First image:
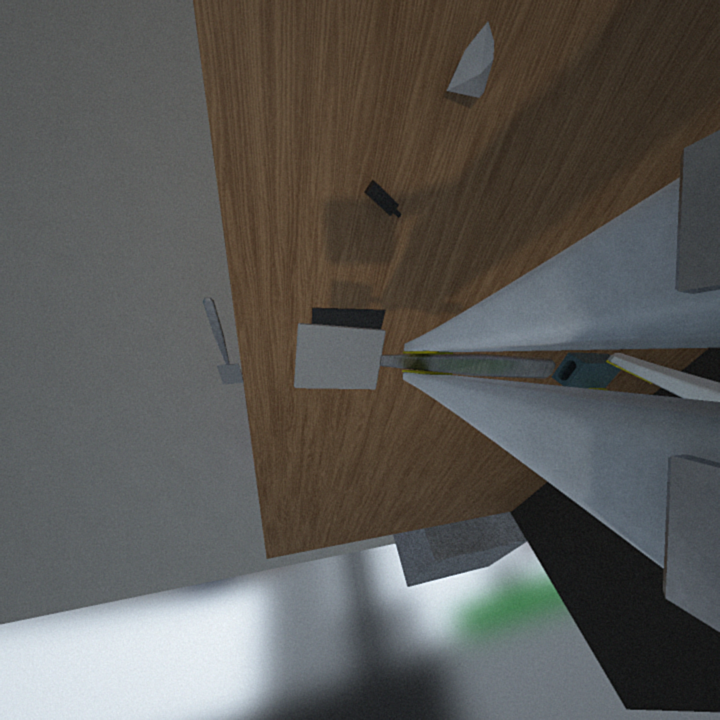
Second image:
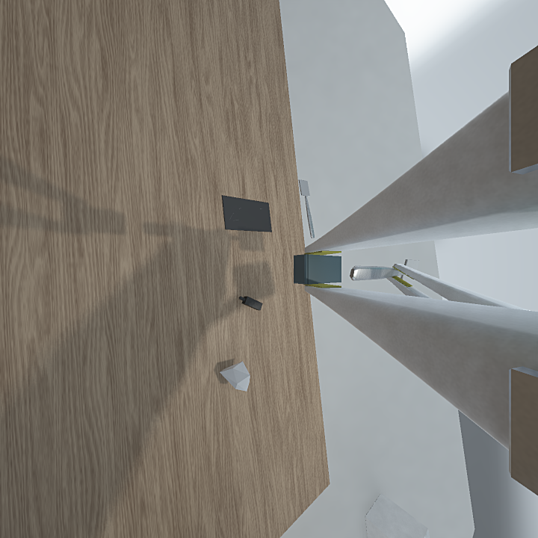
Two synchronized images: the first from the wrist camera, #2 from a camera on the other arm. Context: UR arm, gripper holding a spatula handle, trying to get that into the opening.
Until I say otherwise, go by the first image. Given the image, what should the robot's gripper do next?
Swing the spatula handle's tail end 2 degrees nearer to the camera, pivoting on its leading end. Twist it 14 degrees clockwise, as seen from its tail end. Shift the spatula handle 1 mm toward the bottom of the picture and 4 mm further from the camera. Then slide it straight in.
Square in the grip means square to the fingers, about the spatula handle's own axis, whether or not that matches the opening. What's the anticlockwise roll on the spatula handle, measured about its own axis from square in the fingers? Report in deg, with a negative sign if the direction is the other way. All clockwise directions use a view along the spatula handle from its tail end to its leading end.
-20
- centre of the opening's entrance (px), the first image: [567, 370]
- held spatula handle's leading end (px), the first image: [551, 368]
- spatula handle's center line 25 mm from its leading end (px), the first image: [518, 366]
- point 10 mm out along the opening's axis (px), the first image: [555, 370]
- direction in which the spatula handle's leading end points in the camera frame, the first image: [0.96, 0.04, 0.28]
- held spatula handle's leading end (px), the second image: [352, 273]
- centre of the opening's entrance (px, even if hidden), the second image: [335, 269]
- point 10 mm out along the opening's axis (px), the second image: [342, 269]
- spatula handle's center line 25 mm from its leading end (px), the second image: [367, 273]
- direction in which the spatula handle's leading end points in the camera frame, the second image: [-0.79, 0.00, -0.61]
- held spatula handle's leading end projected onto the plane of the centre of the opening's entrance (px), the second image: [337, 273]
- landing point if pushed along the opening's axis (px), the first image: [573, 368]
